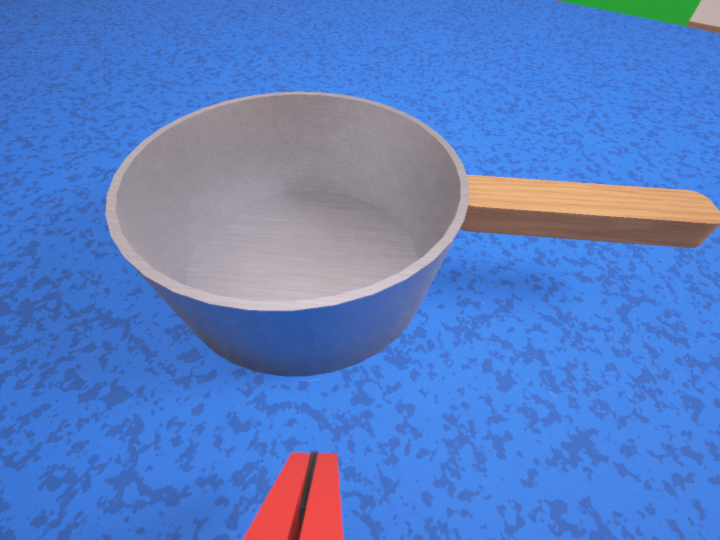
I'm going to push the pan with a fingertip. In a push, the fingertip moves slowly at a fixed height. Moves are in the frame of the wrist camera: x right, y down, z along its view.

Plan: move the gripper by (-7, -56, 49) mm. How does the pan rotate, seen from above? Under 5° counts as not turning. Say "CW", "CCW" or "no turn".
no turn

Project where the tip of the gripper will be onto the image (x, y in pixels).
(312, 276)

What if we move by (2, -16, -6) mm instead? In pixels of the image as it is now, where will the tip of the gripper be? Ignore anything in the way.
(320, 417)

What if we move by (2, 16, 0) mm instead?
(321, 515)
